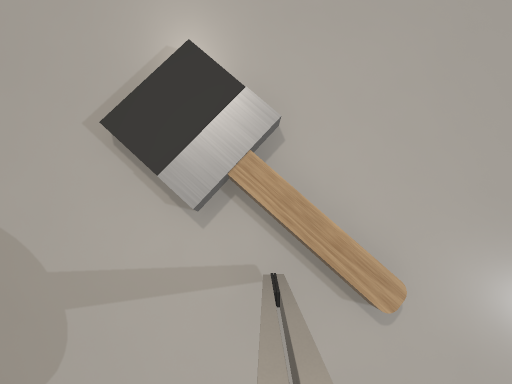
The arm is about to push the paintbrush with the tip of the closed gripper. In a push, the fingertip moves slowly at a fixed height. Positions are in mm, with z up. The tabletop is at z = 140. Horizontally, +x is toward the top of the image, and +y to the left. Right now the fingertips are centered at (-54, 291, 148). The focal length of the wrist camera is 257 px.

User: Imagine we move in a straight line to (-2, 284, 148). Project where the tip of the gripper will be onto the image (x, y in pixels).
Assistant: (285, 179)

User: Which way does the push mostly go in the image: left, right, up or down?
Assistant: up

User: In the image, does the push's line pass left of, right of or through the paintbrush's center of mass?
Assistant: Right of it

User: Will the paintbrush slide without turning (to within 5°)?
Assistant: No
